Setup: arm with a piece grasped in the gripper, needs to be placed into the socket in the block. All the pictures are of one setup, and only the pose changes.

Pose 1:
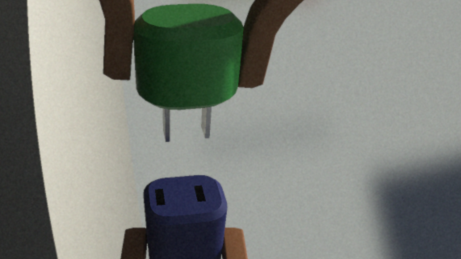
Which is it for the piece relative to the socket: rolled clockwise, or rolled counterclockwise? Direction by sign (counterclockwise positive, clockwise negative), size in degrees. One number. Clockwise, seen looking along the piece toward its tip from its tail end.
+1
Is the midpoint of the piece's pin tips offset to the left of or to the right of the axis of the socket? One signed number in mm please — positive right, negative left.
+1.8
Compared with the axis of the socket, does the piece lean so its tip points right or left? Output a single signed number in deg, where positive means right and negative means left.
0
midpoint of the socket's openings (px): (179, 195)
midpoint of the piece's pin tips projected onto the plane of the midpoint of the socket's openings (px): (185, 167)
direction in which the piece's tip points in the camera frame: [-0.01, 0.83, 0.55]

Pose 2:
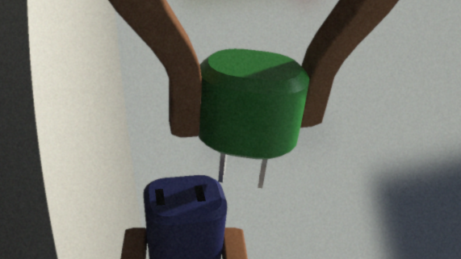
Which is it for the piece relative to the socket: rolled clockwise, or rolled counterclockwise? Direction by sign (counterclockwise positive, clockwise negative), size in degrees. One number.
-22
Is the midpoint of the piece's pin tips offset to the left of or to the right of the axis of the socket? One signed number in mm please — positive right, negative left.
+19.1
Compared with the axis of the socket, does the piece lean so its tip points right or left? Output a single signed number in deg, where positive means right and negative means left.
0
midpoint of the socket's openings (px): (179, 195)
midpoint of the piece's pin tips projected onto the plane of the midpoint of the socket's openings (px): (240, 186)
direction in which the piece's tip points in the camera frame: [-0.01, 0.86, 0.51]

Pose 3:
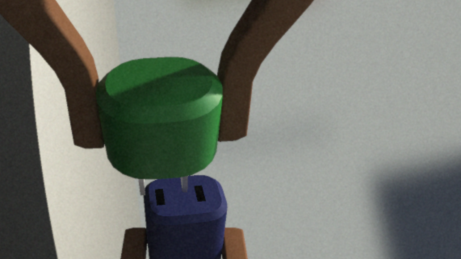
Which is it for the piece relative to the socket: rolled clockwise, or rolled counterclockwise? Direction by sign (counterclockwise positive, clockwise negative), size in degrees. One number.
-2
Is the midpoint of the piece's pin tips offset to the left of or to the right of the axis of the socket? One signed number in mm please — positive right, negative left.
-5.2
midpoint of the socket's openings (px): (179, 195)
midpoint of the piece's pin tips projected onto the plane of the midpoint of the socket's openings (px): (163, 197)
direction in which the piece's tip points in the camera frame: [-0.01, 0.76, 0.65]
